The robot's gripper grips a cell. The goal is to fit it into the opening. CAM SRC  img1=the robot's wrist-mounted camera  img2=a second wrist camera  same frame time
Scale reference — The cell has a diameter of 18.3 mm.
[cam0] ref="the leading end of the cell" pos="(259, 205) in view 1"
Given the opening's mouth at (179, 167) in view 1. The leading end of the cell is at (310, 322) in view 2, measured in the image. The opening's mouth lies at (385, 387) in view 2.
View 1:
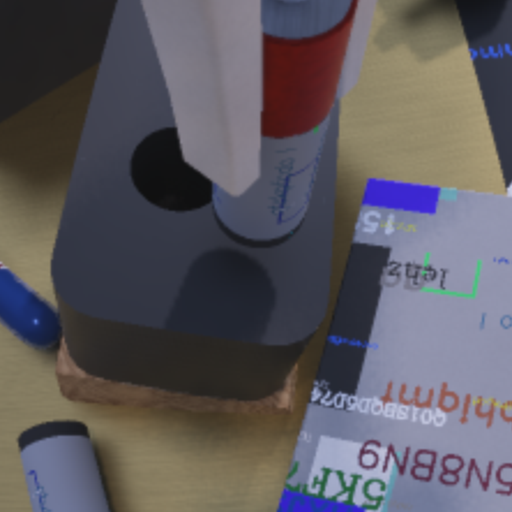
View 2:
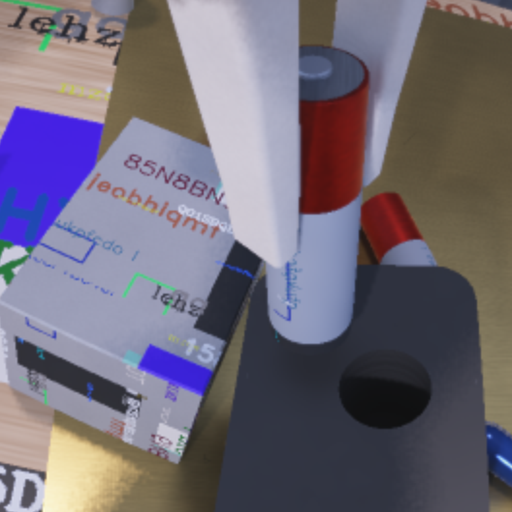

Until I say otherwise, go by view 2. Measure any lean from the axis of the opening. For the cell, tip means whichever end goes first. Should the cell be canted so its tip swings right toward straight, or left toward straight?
Right

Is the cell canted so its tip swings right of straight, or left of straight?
Left

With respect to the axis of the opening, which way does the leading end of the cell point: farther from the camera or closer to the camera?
closer

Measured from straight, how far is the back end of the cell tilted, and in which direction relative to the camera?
2°, away from the camera

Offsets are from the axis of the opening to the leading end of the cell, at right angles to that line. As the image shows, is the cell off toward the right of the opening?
No

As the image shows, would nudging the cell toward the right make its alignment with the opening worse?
No

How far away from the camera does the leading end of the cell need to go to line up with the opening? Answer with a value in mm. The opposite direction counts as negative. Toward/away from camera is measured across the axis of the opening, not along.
-13

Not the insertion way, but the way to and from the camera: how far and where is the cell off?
13 mm too far from the camera
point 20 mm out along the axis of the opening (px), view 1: (185, 115)
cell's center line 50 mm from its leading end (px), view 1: (280, 55)
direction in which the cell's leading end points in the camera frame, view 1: [-0.06, 0.54, 0.84]
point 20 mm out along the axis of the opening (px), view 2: (386, 338)
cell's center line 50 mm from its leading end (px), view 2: (312, 145)
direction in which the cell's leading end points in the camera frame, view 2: [0.01, 0.75, 0.66]
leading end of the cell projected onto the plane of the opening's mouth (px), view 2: (313, 345)
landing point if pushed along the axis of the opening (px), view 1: (252, 226)

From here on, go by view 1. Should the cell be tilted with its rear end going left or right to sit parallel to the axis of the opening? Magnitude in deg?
right, 4°

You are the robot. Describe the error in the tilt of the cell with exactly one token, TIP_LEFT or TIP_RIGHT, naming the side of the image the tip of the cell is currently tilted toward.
TIP_RIGHT
